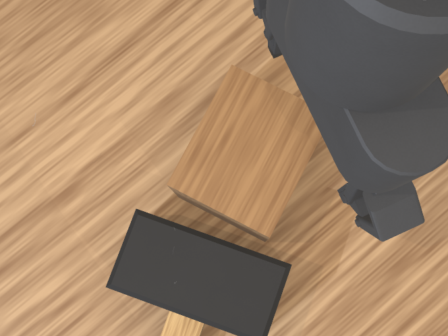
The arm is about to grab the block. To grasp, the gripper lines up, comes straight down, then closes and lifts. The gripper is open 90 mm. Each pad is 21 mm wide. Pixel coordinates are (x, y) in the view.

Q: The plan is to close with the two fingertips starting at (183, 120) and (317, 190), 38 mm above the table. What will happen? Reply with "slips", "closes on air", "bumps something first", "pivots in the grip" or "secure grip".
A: secure grip
